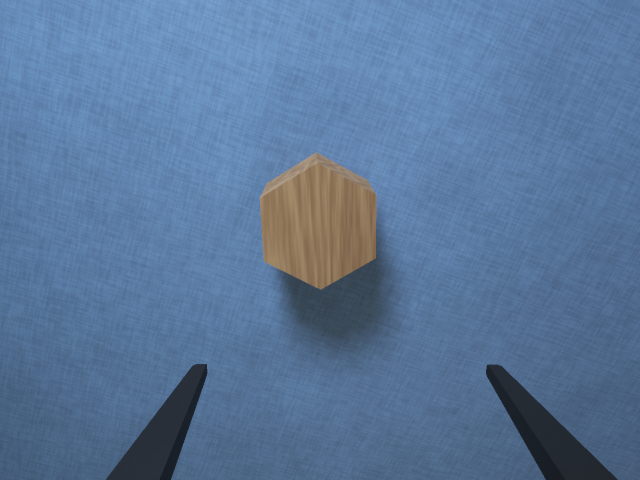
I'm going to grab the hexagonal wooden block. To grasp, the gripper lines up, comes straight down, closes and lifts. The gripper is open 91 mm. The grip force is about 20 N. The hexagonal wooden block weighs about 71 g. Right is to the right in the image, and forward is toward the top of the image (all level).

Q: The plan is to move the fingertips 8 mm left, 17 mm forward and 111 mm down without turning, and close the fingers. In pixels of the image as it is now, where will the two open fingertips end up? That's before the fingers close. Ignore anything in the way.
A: (233, 223) and (402, 224)

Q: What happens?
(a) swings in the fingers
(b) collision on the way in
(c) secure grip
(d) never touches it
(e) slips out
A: c
